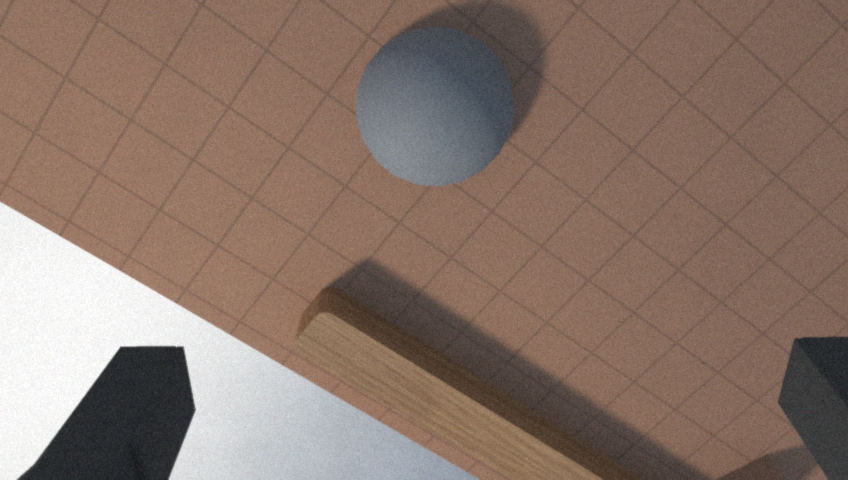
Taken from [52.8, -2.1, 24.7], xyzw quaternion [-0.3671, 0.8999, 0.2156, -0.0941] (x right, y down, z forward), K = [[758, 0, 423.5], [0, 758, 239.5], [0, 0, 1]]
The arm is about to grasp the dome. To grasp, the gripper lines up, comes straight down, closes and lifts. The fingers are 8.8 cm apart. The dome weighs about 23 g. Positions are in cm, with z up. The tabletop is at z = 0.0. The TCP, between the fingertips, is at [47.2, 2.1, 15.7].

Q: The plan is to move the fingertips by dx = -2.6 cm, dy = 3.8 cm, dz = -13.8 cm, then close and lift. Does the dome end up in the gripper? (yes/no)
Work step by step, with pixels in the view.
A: Open fingertips: [293, 233] and [554, 230]
Their height above the table: 1.9 cm
Way in: clear.
Between the pads: nothing. They close 1.3 cm to the side of it.
Answer: no

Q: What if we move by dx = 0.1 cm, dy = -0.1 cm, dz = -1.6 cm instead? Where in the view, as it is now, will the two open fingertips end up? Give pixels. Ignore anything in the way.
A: [214, 312] and [743, 305]

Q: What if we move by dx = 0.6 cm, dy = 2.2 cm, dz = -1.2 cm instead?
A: [101, 392] and [623, 385]

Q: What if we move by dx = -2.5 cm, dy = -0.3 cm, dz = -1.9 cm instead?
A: [340, 379] and [828, 373]

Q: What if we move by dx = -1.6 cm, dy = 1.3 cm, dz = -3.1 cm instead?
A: [256, 365] and [704, 359]

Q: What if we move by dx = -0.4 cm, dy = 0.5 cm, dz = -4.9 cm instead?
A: [254, 259] and [672, 254]
